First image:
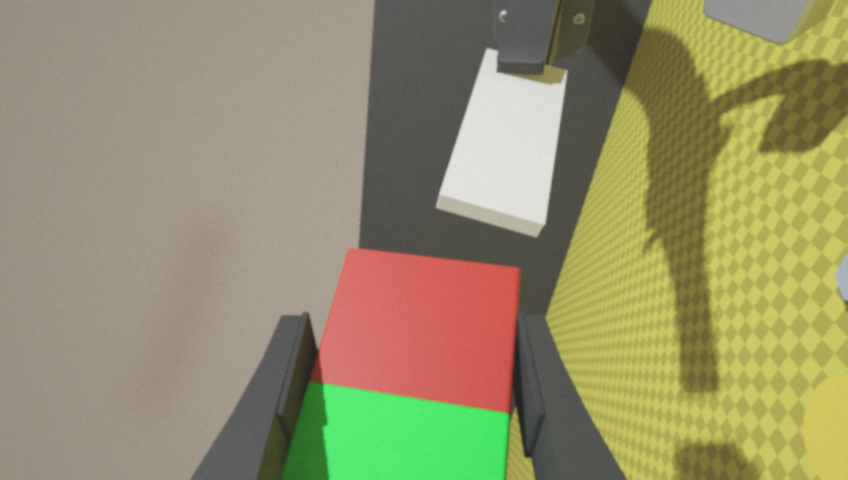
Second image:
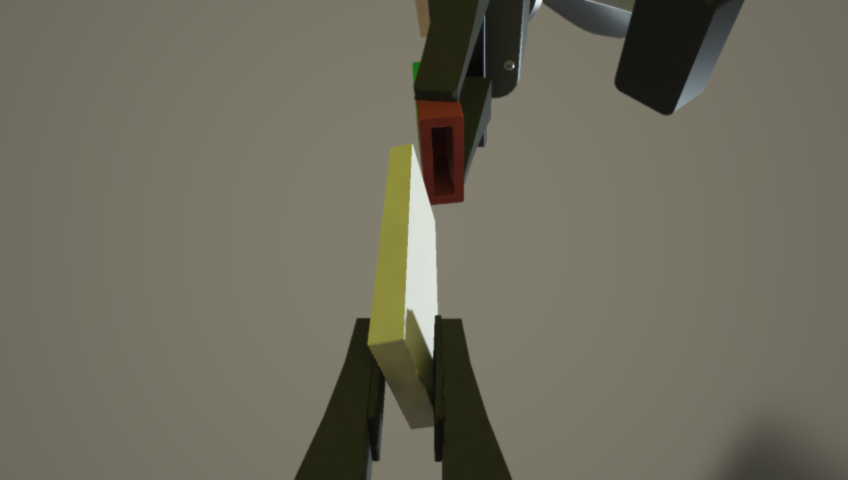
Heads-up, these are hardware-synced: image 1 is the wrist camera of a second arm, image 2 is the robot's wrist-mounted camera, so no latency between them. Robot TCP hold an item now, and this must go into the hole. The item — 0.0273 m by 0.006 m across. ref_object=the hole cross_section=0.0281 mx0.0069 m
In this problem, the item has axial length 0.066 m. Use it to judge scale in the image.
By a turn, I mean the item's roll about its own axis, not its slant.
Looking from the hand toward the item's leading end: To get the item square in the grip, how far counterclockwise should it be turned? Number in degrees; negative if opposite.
-14.3
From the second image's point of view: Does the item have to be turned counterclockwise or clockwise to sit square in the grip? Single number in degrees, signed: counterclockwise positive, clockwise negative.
-14.3
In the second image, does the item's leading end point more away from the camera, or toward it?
Away
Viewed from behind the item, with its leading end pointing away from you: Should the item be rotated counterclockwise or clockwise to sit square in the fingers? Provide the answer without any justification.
Clockwise
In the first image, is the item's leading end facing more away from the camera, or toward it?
Toward
